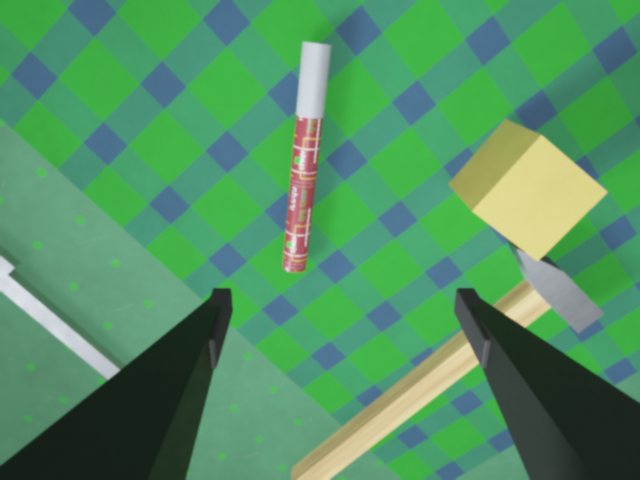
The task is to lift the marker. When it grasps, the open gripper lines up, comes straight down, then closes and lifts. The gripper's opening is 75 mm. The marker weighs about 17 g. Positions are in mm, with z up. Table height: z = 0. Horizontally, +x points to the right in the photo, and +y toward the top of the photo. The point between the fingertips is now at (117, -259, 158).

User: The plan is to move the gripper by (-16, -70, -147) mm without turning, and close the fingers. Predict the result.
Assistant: The fingers miss it, and close on air.

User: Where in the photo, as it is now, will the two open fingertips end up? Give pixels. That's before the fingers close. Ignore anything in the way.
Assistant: (249, 280) and (361, 280)

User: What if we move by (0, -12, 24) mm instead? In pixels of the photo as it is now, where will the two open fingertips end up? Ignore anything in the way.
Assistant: (222, 373) and (471, 373)

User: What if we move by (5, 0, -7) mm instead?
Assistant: (249, 289) and (463, 289)

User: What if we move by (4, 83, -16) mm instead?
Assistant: (235, 33) and (484, 34)
